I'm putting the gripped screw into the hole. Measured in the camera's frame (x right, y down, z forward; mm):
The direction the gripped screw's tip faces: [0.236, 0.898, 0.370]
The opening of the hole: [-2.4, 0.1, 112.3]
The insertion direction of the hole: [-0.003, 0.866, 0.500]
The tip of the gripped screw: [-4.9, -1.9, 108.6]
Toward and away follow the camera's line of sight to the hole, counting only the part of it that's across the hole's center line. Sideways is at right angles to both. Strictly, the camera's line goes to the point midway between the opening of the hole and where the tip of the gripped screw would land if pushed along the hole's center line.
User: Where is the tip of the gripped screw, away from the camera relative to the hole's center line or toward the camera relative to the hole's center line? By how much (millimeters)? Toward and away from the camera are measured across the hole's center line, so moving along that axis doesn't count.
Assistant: 2 mm toward

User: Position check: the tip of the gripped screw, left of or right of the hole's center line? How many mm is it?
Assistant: 3 mm left

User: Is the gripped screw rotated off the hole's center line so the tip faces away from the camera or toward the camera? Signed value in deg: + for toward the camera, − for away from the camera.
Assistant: 8

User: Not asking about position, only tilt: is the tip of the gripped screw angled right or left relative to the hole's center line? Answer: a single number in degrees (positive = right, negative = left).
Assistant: 14
